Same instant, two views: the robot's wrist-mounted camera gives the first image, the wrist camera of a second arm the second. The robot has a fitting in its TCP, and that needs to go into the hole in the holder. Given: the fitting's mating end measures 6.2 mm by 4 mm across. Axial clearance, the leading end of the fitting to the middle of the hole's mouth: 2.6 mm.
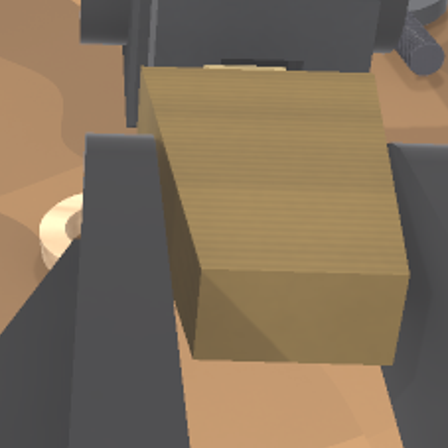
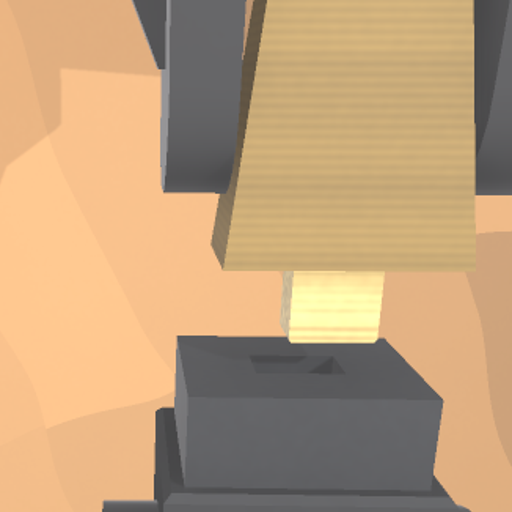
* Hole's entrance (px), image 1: x=260, y=83
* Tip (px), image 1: x=241, y=87
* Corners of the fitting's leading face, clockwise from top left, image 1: x=203, y=63, x=284, y=66, x=279, y=111, x=199, y=109
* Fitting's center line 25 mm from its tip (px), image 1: x=296, y=307
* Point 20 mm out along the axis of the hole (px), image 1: x=303, y=240
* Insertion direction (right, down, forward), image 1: [0.01, -0.41, 0.91]
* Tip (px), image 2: x=326, y=335
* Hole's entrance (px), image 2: x=295, y=364
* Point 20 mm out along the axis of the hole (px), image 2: x=319, y=76
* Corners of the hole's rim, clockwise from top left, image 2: x=248, y=355, x=333, y=356, x=346, y=374, x=256, y=373
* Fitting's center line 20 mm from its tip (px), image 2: x=353, y=34
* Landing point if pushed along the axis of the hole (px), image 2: x=323, y=368
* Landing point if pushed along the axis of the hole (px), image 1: x=238, y=71
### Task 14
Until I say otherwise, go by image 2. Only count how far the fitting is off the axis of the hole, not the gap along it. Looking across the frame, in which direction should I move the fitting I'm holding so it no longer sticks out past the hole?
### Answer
To the left.
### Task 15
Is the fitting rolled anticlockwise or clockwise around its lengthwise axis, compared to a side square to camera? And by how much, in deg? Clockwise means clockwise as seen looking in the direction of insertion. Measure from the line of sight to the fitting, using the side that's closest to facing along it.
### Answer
Anticlockwise, 13°
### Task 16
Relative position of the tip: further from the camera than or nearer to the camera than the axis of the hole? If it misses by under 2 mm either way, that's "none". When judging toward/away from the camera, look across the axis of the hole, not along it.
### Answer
none
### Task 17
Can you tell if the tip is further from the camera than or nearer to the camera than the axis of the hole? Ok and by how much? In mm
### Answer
Nearer, 0.6 mm
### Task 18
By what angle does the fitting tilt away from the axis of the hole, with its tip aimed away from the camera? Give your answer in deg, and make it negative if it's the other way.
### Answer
0
